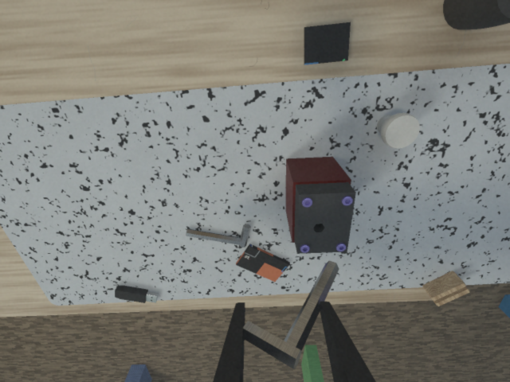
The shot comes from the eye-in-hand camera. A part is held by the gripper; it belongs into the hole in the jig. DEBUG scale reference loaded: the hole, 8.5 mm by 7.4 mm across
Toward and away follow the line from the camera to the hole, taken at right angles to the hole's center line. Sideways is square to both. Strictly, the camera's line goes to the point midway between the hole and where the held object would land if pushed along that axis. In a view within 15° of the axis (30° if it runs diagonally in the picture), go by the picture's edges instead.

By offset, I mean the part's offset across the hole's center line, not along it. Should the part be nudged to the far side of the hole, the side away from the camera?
Yes
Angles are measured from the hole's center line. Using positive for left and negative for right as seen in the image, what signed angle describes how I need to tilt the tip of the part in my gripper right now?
28.9°
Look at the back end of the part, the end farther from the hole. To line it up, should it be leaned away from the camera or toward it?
Away
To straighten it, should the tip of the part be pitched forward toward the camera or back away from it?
The tip should be pitched forward toward the camera.
